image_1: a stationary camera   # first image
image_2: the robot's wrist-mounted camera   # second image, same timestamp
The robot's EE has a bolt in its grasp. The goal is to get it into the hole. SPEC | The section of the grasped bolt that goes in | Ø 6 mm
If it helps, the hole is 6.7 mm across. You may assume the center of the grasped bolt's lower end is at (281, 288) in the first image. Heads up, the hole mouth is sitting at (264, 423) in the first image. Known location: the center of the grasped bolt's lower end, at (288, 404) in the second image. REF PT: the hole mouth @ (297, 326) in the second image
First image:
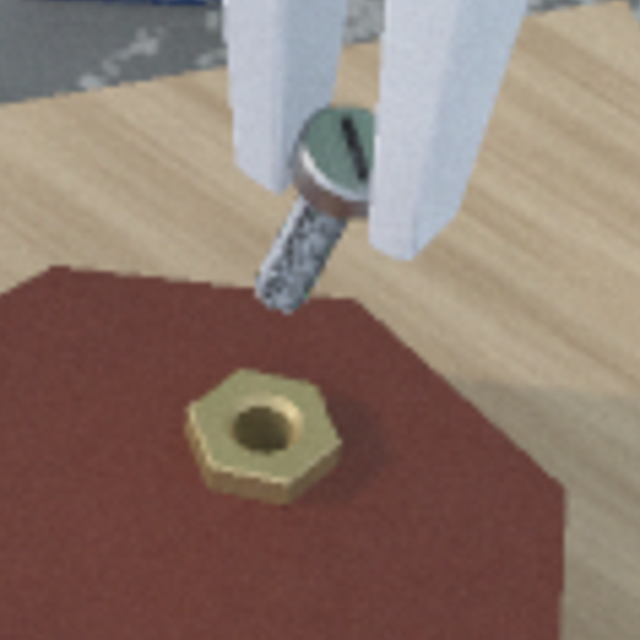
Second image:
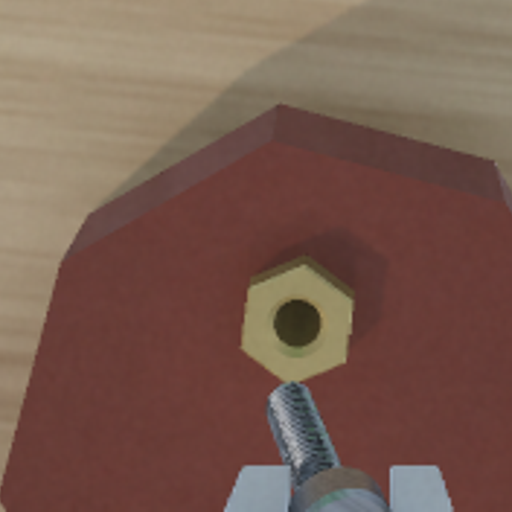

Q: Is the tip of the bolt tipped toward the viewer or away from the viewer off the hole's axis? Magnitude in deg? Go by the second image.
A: 1° toward

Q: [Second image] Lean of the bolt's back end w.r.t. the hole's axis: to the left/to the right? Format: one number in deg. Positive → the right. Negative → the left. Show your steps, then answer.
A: Tip at (288, 404)
20 mm back along its center line: (327, 501)
If it were straight, that would be at (277, 497)
The difference has a component of 50.1 px to the right
At about 9.25 px/mm, that's 50.1 / 9.25 = 5.4 mm
Its back end leans asin(5.4 / 20) = 16° that way, so its tip points to the left
Answer: 16
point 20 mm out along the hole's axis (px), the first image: (278, 298)
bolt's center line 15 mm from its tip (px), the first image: (320, 214)
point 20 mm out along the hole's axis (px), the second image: (288, 398)
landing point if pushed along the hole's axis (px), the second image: (298, 325)
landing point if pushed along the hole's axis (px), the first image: (265, 423)

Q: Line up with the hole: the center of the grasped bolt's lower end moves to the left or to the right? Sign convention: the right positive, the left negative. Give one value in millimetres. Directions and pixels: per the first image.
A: -0.2
